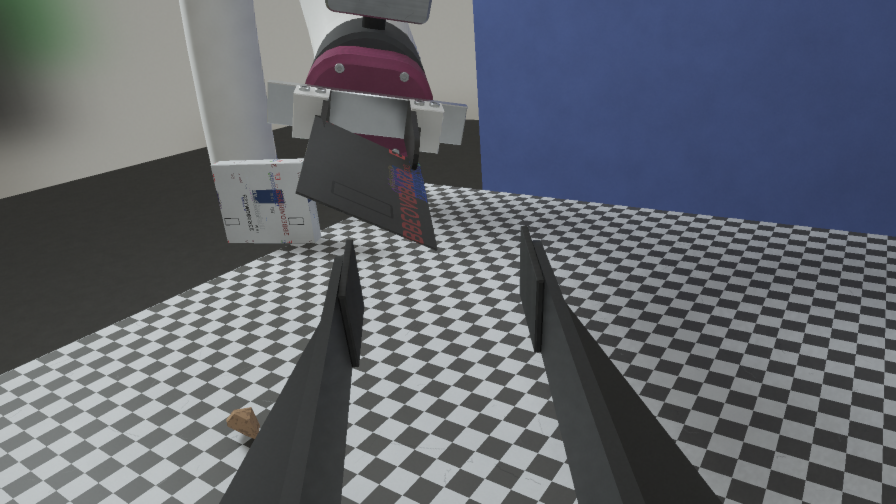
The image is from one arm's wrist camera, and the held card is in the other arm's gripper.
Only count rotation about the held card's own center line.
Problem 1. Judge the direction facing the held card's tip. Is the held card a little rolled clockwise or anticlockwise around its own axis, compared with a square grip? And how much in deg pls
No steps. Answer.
clockwise, 19 degrees
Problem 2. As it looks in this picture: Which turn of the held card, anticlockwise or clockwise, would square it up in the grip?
anticlockwise
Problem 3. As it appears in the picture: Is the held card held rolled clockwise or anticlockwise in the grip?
clockwise
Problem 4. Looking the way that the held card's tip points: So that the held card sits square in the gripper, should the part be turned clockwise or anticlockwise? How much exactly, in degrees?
clockwise, 19 degrees
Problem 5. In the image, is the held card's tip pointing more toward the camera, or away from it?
toward
